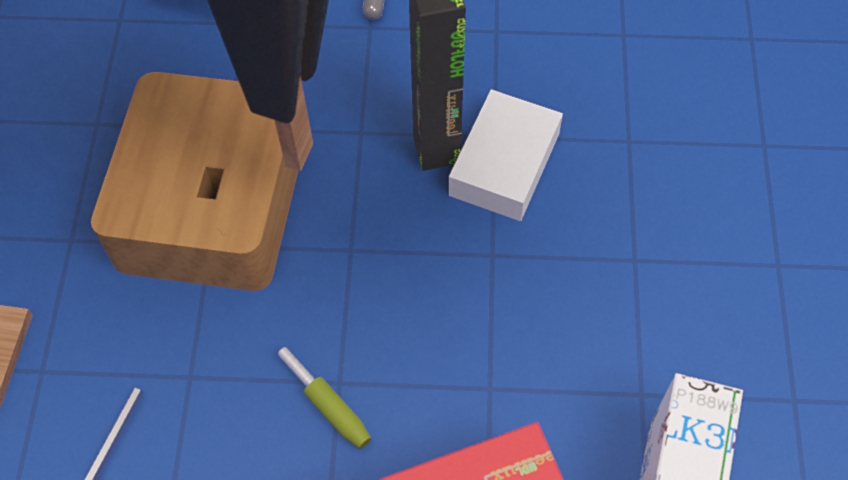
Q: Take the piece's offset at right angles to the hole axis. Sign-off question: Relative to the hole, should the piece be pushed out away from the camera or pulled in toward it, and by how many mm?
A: Out away from the camera, 20.9 mm
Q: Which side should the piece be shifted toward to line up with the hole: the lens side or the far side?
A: the far side
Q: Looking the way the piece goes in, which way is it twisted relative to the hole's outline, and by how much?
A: Clockwise, 9°
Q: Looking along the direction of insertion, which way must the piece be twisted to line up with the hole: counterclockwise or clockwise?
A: counterclockwise
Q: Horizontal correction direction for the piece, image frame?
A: left
